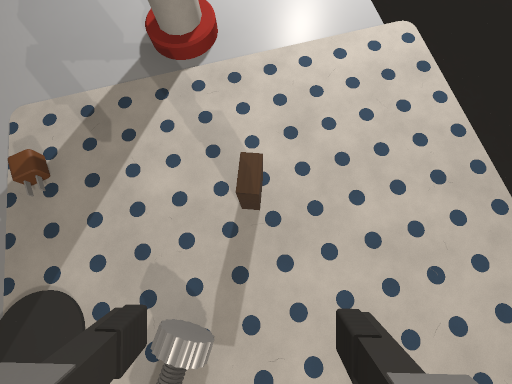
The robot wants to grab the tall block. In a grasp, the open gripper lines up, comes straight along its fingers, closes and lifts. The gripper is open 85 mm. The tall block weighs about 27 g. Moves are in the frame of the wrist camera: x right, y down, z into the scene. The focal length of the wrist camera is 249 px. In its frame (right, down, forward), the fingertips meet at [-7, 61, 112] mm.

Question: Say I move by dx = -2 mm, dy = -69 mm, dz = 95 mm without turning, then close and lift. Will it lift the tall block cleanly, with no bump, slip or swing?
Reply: Yes

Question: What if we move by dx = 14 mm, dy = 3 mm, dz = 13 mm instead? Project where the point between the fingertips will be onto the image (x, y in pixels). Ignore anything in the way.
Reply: [270, 320]

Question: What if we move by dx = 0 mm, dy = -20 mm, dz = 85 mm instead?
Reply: [247, 243]

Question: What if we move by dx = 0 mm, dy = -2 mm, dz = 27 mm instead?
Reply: [243, 297]

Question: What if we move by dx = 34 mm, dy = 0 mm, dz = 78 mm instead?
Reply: [291, 272]
